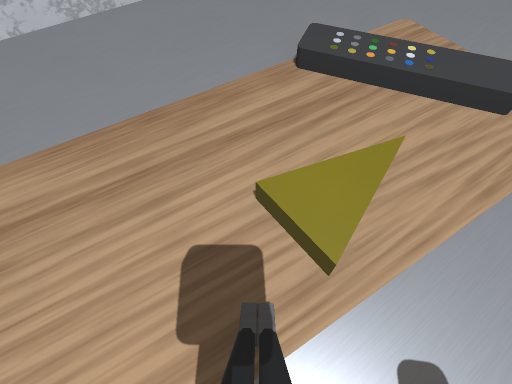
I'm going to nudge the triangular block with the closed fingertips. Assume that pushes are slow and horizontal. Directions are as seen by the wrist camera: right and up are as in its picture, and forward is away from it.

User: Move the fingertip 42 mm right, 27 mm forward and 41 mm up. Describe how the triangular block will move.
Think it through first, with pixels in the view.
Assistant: The push goes from (257, 309) to (328, 221).
In the view, it goes mostly up.
The center of mass is at (332, 196).
The push's line passes right of the center of mass.
Pushing up, right of the center of mass, turns it counterclockwise.
Answer: It slides, and turns counterclockwise by about 15° (seen from above).

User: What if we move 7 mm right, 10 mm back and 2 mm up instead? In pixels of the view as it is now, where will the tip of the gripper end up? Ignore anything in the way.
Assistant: (273, 314)

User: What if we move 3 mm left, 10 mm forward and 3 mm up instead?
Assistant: (252, 295)

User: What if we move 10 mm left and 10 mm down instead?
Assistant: (237, 330)
